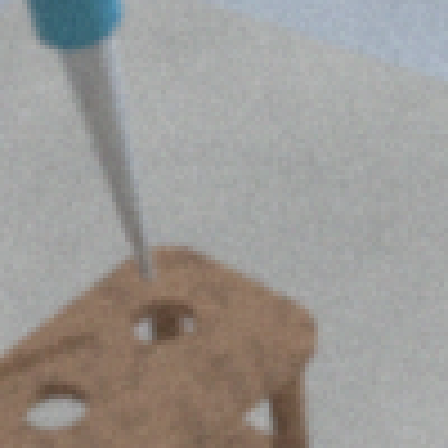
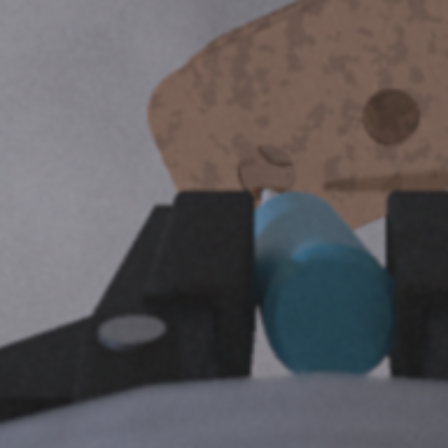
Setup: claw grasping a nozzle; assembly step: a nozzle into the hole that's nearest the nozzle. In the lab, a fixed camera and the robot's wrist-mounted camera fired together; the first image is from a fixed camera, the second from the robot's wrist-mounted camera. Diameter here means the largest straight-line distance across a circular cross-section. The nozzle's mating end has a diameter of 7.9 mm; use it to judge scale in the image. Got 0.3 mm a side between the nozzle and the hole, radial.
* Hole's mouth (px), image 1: (163, 320)
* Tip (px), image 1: (148, 277)
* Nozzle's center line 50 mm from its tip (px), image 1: (77, 15)
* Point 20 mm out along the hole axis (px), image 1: (152, 201)
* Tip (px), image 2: (268, 194)
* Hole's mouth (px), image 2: (266, 173)
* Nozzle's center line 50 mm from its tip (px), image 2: (295, 244)
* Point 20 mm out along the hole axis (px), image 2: (252, 202)
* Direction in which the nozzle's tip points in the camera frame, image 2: [-0.09, 0.07, 0.99]
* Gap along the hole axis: 6.4 mm
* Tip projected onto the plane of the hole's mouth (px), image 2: (272, 185)
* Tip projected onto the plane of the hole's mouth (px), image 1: (152, 314)
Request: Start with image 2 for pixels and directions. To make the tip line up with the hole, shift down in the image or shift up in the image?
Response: Up
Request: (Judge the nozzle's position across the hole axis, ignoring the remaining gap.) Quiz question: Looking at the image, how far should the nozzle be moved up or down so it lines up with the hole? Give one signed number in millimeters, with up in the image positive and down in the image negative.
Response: +1.8 mm
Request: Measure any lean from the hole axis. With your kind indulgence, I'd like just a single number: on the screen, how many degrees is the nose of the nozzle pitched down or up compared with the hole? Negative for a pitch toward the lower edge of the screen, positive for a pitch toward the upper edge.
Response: -6°
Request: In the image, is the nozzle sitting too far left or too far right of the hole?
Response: Right
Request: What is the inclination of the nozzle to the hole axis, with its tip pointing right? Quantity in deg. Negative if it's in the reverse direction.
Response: -9
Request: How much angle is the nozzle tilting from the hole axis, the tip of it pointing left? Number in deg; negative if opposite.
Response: +9
